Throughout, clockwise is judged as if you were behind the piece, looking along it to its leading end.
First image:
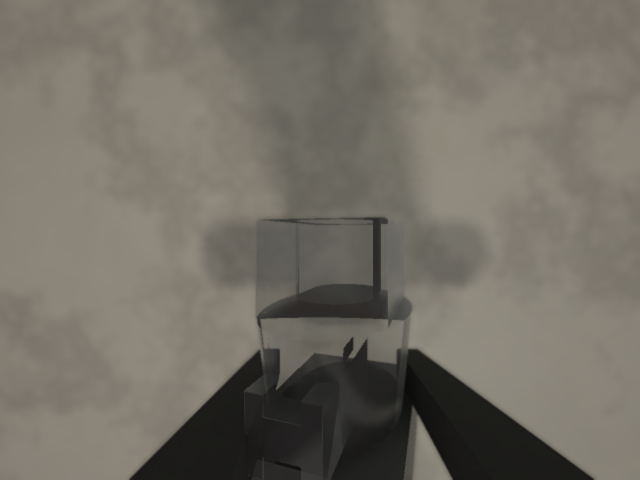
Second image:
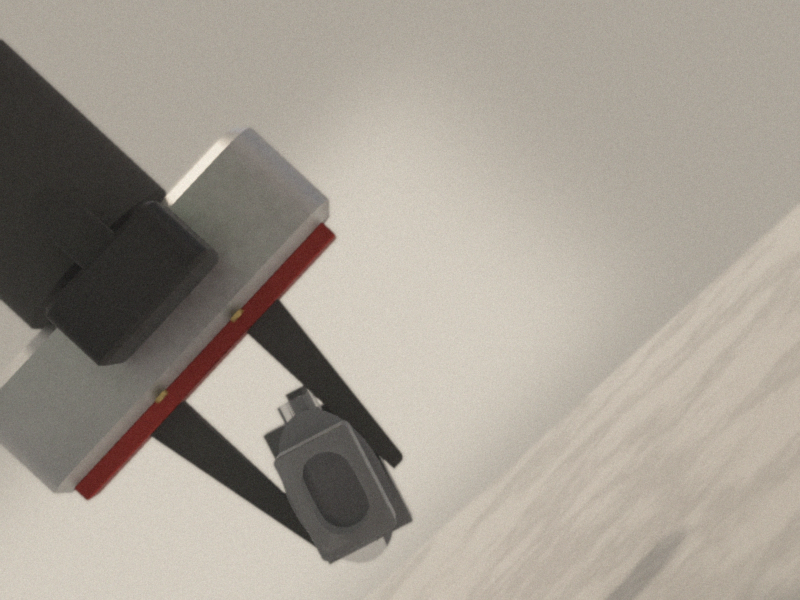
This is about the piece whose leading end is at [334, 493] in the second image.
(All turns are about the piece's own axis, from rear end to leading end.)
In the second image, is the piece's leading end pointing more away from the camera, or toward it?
toward
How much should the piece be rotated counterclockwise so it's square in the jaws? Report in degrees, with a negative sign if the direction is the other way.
-20
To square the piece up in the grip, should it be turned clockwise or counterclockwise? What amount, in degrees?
clockwise, 20°
